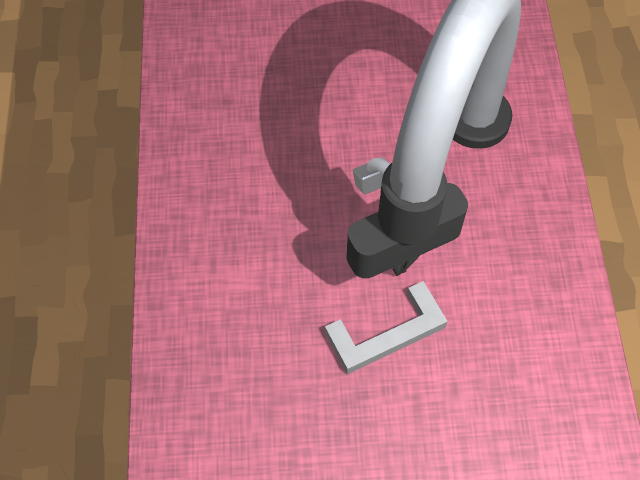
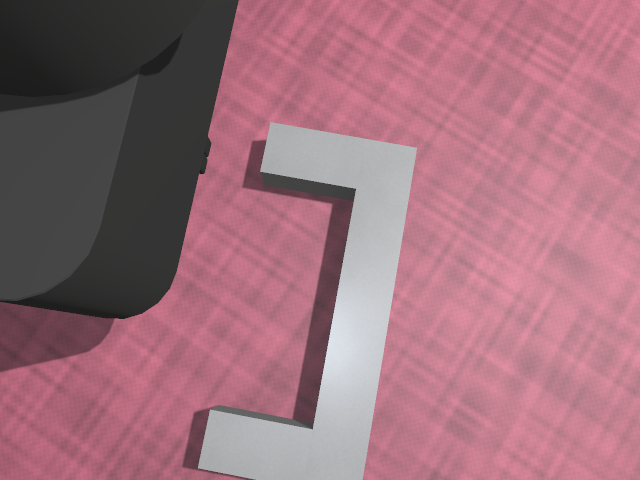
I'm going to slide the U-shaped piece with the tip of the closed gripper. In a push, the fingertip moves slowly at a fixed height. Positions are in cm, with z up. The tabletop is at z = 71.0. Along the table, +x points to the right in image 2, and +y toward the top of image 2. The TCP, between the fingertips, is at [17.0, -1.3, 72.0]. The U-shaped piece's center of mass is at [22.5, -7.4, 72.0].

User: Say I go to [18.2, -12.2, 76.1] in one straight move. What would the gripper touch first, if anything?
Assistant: Nothing
